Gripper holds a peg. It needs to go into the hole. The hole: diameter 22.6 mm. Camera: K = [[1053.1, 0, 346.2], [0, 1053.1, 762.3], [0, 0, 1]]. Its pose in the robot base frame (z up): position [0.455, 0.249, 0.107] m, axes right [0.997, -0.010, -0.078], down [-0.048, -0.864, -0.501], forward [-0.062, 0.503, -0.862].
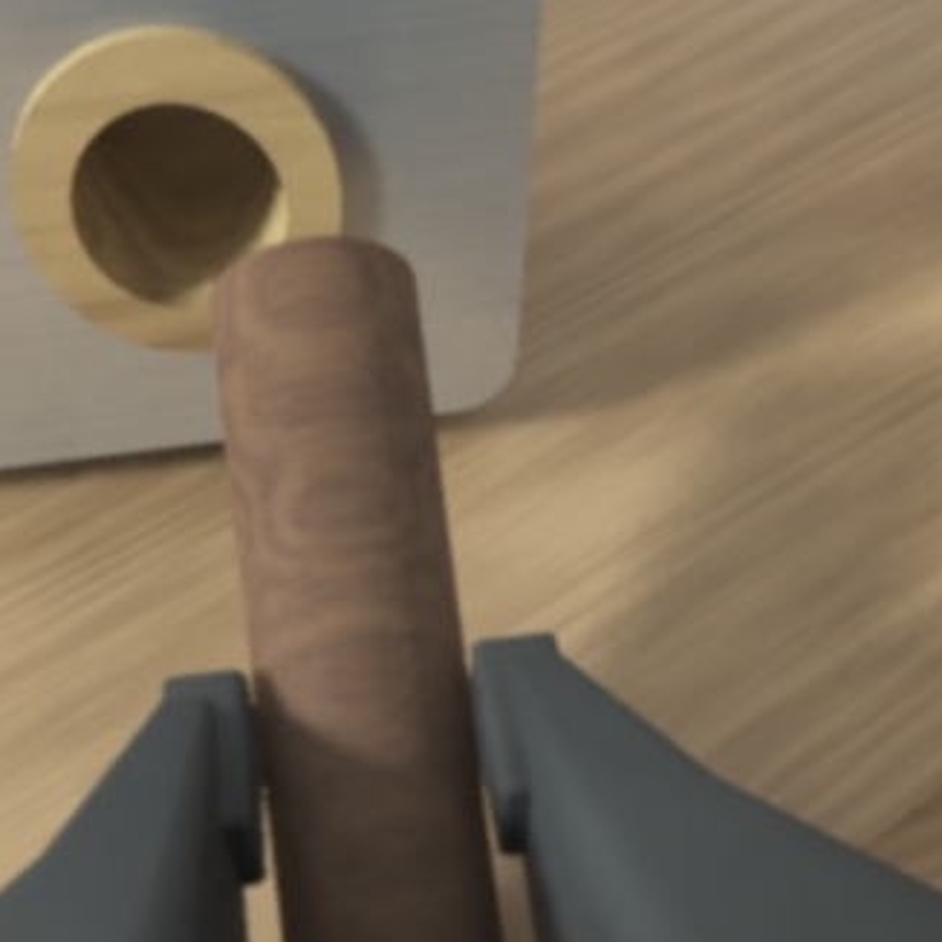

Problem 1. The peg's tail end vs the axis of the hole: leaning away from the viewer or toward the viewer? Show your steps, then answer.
If it were straight, the peg would be seen about 36° from end-on
It's seen about 61° from end-on
Its tail end leans 61 - 36 = 25° away from the viewer, so its leading end points toward the viewer
So: Away
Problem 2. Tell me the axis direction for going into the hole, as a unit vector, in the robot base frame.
[-0.08, 1.00, 0.00]
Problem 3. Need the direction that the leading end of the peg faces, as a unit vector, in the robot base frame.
[-0.08, 0.90, 0.42]
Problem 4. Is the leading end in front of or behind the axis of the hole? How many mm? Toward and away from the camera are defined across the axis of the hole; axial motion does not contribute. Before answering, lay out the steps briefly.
Leading end at (313, 298), hole at (180, 214)
Gap along the axis ≈ 16.7 mm
Pushed straight in, it lands at (301, 197)
Its miss has a component of 13.9 px toward the viewer
Scale that way ≈ 9.21 px/mm
Offset = 13.9 / 9.21 = 1.5 mm
So: 1.5 mm in front
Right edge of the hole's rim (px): (286, 211)
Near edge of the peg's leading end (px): (318, 235)
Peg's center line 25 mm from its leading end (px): (343, 548)
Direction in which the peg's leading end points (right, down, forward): [-0.12, -0.99, 0.10]
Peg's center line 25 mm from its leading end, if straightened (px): (334, 485)
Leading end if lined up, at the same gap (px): (181, 317)
